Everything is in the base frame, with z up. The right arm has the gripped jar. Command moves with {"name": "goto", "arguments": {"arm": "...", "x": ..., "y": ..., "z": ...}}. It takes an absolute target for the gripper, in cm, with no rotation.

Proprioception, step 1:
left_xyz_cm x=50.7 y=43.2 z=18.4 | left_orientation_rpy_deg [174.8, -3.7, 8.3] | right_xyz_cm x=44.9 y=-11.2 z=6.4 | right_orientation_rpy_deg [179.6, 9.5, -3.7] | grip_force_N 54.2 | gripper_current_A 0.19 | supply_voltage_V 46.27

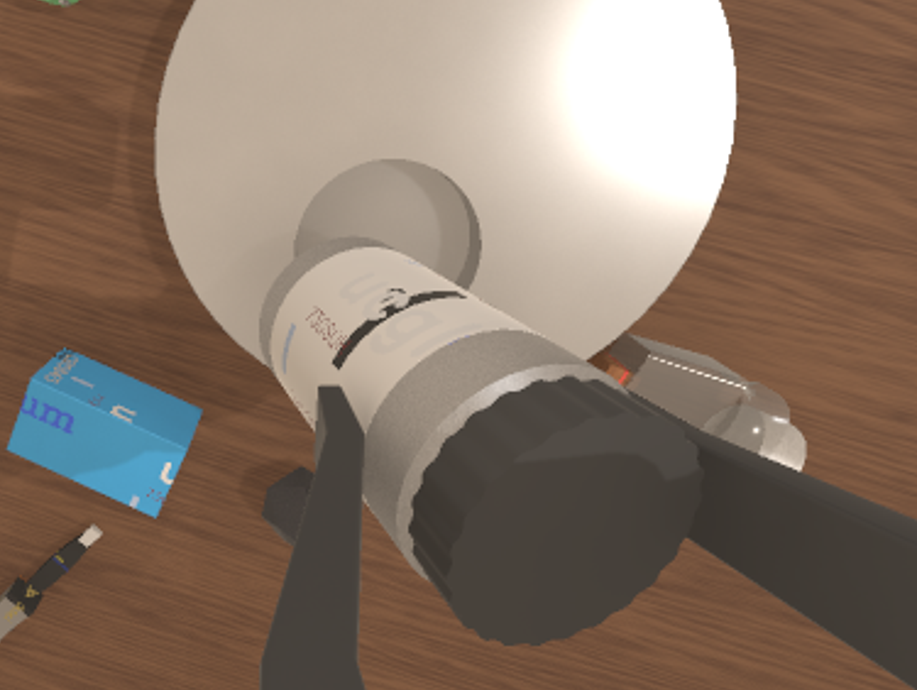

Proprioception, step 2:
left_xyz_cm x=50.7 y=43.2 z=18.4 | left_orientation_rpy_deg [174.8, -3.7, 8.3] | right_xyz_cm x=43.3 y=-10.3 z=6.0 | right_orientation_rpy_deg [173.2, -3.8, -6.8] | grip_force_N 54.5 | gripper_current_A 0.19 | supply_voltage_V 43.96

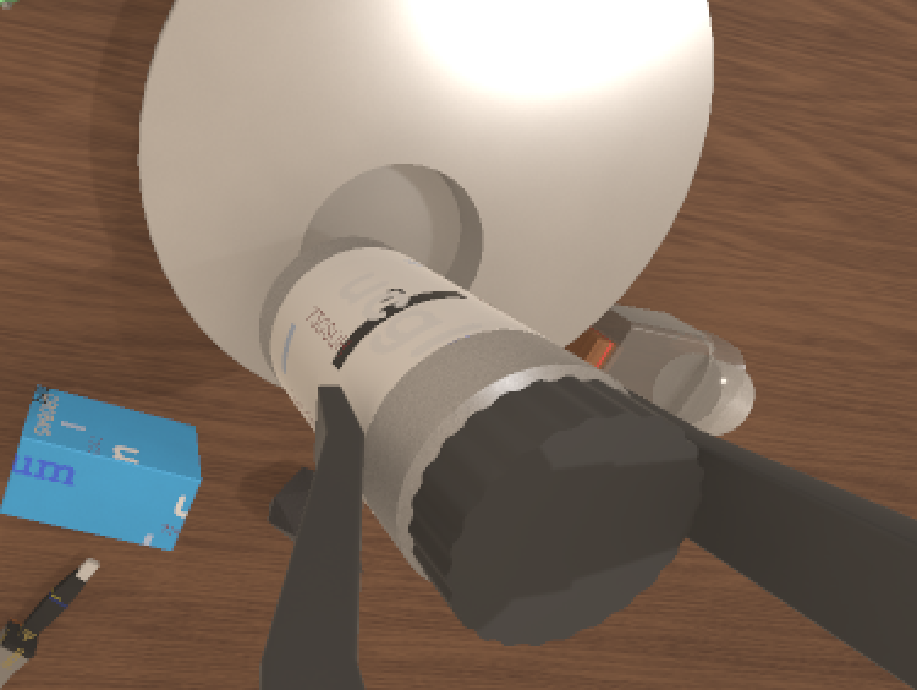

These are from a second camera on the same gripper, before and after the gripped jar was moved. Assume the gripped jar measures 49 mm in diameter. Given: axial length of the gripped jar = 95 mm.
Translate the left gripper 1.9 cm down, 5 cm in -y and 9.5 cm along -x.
{"name": "goto", "arguments": {"arm": "left", "x": 41.2, "y": 38.2, "z": 16.5}}
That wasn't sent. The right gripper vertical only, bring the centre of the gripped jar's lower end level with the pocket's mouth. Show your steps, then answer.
Now at x=43.3 y=-10.3 z=6.0
Move by x=0.0 y=0.0 z=-0.6
x: 43.3 + 0.0 = 43.3
y: -10.3 + 0.0 = -10.3
z: 6.0 - 0.6 = 5.4
So: {"name": "goto", "arguments": {"arm": "right", "x": 43.3, "y": -10.3, "z": 5.4}}
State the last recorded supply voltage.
43.96 V
